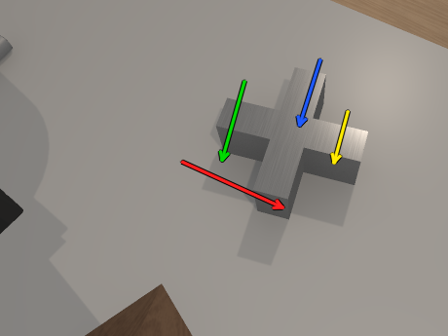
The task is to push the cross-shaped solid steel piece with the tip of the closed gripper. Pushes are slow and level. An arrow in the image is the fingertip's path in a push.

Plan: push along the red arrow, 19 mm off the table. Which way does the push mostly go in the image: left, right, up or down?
right

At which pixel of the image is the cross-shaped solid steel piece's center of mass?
[292, 142]

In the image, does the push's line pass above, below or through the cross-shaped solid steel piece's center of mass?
Below it

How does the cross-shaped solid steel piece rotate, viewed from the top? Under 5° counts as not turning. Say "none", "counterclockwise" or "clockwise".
counterclockwise
